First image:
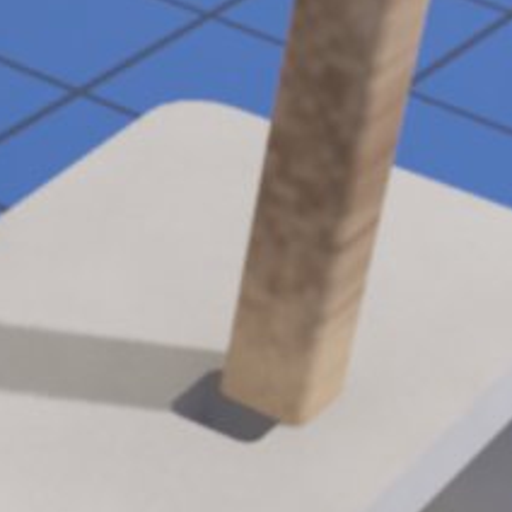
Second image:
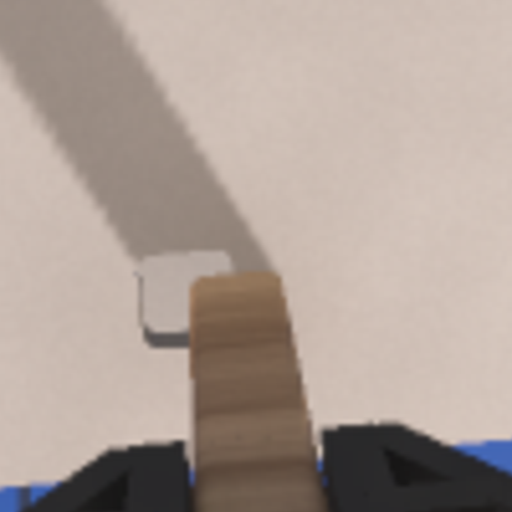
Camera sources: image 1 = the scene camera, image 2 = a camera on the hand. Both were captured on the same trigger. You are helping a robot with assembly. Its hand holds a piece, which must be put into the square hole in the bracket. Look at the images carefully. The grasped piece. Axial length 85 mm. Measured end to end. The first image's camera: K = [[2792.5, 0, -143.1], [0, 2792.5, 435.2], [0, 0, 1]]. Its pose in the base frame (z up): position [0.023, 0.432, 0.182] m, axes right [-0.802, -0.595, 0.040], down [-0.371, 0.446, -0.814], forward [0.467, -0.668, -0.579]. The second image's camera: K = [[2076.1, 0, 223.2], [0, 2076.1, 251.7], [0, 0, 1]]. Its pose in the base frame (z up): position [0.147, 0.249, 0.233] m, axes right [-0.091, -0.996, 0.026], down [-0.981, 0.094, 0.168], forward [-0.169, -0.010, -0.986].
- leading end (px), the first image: (281, 388)
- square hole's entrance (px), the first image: (233, 405)
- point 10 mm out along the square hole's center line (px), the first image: (247, 308)
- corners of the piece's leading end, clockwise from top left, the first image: (214, 390), (263, 347), (348, 386), (300, 430)
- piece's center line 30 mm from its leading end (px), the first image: (342, 89)
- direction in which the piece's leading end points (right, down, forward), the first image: [-0.07, 0.79, 0.61]
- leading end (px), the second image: (239, 318)
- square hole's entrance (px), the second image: (187, 299)
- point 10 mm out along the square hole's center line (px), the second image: (188, 321)
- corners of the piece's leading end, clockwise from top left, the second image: (187, 277), (281, 269), (289, 359), (196, 368)
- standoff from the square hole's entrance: 0.0 cm
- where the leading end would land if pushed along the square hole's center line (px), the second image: (238, 318)
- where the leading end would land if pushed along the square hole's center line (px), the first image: (281, 391)
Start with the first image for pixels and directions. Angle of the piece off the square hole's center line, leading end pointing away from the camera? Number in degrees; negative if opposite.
2
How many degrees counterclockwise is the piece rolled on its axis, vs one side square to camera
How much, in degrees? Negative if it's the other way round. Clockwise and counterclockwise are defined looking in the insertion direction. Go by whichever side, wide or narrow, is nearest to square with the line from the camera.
-23
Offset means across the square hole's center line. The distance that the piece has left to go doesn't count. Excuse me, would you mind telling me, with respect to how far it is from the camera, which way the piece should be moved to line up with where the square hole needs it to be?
Nearer the camera
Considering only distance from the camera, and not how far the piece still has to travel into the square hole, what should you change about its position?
Move it closer to the camera
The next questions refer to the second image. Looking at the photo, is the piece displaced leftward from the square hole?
No
